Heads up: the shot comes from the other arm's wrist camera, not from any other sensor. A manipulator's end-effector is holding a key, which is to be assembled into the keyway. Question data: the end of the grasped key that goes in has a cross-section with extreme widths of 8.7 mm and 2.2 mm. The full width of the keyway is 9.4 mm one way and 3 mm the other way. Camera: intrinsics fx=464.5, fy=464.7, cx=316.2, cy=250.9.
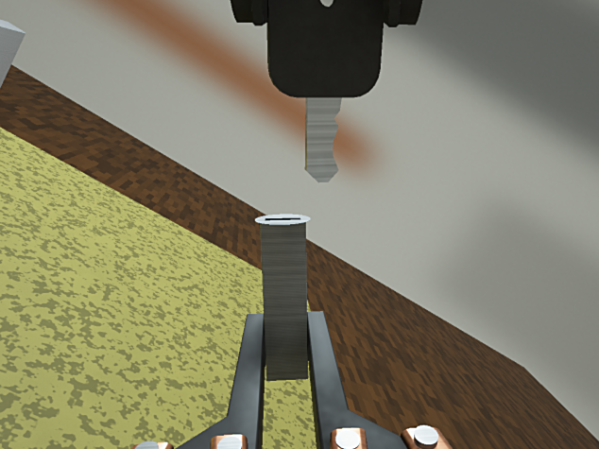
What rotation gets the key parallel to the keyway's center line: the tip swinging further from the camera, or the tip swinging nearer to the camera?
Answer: nearer
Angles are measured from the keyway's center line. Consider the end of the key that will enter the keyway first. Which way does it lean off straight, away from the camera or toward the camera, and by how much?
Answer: Away from the camera, 8.1°
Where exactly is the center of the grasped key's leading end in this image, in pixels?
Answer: (322, 181)
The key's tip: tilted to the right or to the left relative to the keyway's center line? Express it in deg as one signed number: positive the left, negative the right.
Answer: 1.3
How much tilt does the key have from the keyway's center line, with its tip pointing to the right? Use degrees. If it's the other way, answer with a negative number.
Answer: -1.3
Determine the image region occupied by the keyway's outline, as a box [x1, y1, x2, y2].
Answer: [264, 217, 300, 220]
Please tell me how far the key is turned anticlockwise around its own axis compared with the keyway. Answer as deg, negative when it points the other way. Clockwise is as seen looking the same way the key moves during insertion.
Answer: 9.4
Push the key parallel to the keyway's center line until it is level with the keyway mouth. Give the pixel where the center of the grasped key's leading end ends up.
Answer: (322, 219)
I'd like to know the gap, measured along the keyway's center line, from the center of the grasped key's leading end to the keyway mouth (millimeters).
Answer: 10.0
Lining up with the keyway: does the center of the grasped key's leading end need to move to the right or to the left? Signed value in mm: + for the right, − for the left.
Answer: -10.4
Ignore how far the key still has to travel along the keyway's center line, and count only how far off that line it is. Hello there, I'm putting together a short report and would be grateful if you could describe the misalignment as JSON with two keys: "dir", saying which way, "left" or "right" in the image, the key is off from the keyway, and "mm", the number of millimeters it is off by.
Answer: {"dir": "right", "mm": 10.4}
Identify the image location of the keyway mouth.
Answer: (282, 219)
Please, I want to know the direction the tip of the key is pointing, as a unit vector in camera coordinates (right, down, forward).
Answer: [-0.02, 0.92, 0.39]
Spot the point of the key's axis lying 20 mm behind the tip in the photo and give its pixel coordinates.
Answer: (324, 99)
